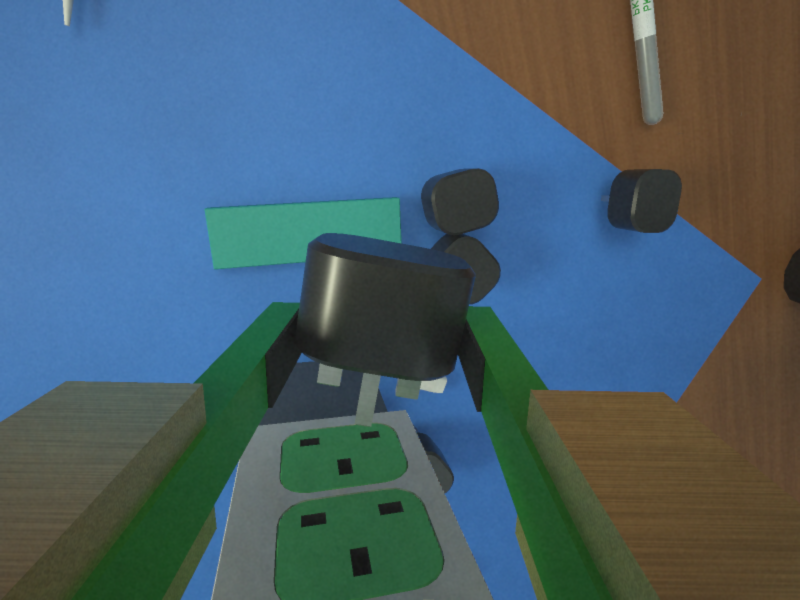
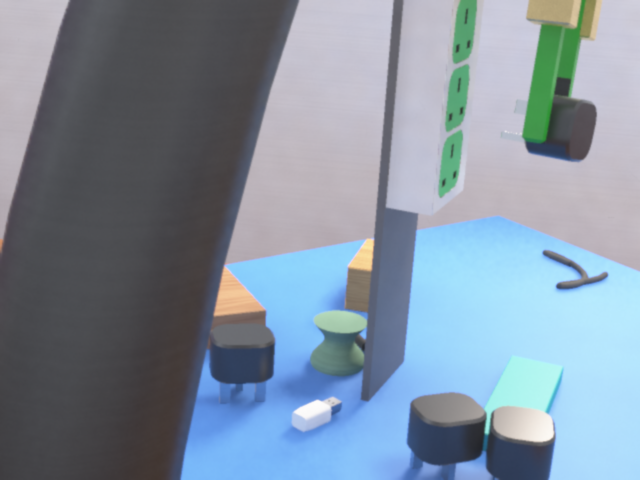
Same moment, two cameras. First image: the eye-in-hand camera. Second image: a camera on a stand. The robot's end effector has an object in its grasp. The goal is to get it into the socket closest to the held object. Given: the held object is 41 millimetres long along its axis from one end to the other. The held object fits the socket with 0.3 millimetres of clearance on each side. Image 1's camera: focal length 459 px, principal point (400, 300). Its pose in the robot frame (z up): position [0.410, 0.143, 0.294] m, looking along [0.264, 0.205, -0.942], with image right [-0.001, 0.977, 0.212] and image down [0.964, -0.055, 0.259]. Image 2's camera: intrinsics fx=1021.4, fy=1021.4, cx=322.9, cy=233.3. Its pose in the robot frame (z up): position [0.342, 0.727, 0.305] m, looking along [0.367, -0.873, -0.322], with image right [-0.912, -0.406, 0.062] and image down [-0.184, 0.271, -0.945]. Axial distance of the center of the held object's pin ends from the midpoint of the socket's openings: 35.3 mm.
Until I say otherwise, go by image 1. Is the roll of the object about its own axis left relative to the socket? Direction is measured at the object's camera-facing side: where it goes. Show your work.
Across its leading end, its midline runs from (311, 395) to (418, 413)
Matched to the socket, that would run from (311, 401) to (417, 408)
So it's rolled about 12° left
Answer: Yes
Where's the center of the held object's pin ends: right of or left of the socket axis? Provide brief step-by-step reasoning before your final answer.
Leading end at (365, 404), socket at (356, 538)
Gap along the axis ≈ 35.3 mm
Pushed straight in, it lands at (368, 518)
Its miss has a component of 11.6 px right
Scale that way ≈ 3.67 px/mm
Offset = 11.6 / 3.67 = 3.2 mm
Answer: Right
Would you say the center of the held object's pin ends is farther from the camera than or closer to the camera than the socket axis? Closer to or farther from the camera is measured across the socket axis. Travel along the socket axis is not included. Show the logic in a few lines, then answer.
Image 1: leading end at (365, 404), socket at (356, 538)
Image 2: leading end at (513, 119), socket at (457, 97)
Let g be the gap along the axis, d the offset away from image 1's camera, and s the offset to the right in image 1
s ≈ 3.1 mm
In image 1 it looks 30.9 mm out along the axis: 0.74 g + 0.68 d - 0.01 s = 30.9
In image 2 it looks 7.5 mm across the axis (down is positive): 1.0 d + 0.08 s = 7.5
Solving: g = 35.1 mm, d = 7.3 mm
Answer: Farther
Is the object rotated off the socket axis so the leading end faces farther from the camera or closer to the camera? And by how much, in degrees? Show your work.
Leading end at (365, 404)
30 mm back along its center line: (385, 294)
If it were straight, that would be at (363, 293)
The difference has a component of 0.4 px farther from the camera
At about 1.04 px/mm, that's 0.4 / 1.04 = 0.4 mm
Its rear end leans asin(0.4 / 30) = 1° that way, so its leading end points closer to the camera
Answer: 1 deg closer
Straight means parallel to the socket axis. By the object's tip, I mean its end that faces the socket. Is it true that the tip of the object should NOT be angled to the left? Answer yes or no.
yes
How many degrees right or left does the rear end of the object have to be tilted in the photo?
10° left.
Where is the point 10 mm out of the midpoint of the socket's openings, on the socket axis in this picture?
(356, 506)
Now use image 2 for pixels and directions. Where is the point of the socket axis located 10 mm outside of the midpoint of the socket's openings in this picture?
(474, 100)
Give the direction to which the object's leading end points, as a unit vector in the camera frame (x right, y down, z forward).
[-0.82, -0.22, 0.52]
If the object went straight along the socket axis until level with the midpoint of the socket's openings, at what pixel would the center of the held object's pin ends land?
(454, 110)
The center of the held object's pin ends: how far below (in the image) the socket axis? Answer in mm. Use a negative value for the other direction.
7.5
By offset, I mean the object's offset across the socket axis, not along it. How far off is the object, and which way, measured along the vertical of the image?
7.5 mm toward the bottom
